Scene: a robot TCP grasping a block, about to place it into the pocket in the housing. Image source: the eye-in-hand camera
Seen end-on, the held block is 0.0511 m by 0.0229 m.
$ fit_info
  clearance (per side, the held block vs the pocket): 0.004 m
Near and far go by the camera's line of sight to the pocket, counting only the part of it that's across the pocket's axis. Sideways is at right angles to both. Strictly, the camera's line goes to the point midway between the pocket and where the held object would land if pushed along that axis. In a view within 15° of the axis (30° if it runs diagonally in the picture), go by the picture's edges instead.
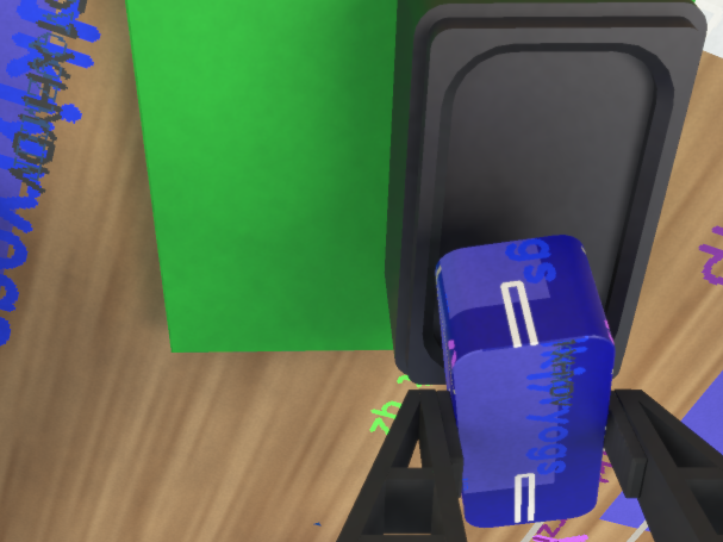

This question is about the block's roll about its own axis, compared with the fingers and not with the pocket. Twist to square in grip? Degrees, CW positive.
+9°
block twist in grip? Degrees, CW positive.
-9°
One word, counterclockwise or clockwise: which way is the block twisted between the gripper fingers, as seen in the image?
counterclockwise
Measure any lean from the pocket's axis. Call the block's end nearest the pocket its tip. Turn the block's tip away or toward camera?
away
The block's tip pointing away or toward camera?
toward
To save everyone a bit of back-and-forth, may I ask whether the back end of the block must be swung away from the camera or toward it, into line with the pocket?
Toward
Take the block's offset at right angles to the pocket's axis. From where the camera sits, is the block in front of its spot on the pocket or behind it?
behind
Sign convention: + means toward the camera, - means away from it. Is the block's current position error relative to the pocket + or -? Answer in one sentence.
The error is -.
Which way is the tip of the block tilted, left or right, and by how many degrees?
Right, 3 degrees
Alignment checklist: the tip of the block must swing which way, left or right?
left
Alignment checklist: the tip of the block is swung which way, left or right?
right
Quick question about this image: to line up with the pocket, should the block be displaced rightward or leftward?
It should be displaced rightward.
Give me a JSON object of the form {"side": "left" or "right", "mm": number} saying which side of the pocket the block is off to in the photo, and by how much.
{"side": "left", "mm": 9.9}
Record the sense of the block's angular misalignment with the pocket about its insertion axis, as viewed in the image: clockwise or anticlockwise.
anticlockwise
